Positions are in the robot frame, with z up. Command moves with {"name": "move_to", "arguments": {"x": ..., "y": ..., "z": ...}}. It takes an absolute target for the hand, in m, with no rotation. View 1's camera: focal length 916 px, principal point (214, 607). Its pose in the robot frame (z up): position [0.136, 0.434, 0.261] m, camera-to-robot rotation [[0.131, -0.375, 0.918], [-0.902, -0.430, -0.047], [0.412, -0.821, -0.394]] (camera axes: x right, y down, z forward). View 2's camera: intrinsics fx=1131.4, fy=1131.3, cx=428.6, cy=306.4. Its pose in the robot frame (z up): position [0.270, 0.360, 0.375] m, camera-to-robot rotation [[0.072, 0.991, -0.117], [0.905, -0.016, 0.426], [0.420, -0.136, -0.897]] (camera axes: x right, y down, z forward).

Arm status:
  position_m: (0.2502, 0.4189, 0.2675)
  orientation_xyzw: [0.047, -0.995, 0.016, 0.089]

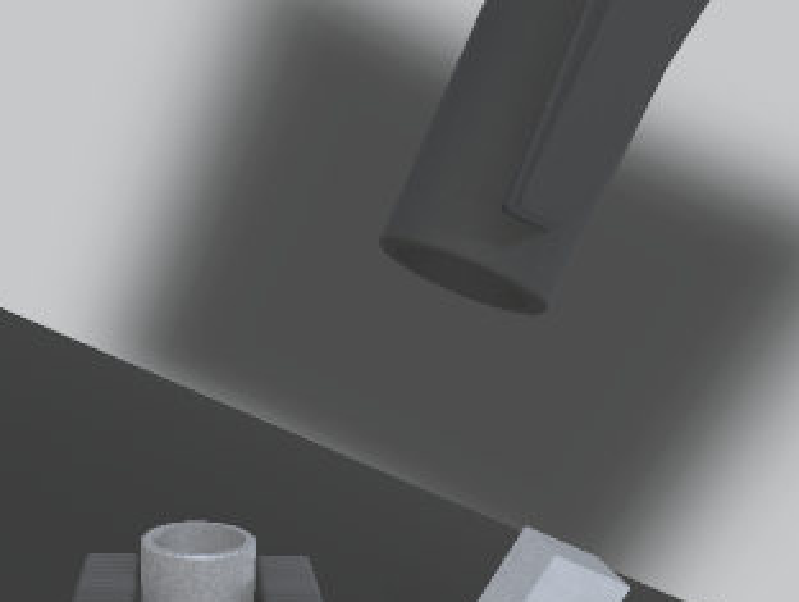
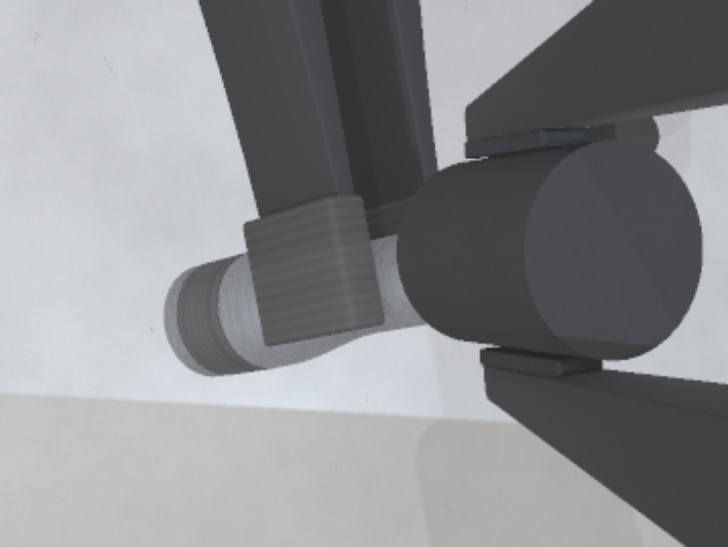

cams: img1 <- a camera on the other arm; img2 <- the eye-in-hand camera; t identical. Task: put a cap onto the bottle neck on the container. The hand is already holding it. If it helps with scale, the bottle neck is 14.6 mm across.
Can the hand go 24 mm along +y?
{"name": "move_to", "arguments": {"x": 0.2502, "y": 0.4429, "z": 0.2675}}

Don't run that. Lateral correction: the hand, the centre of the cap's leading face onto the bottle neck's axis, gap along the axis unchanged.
{"name": "move_to", "arguments": {"x": 0.2460, "y": 0.4457, "z": 0.2559}}
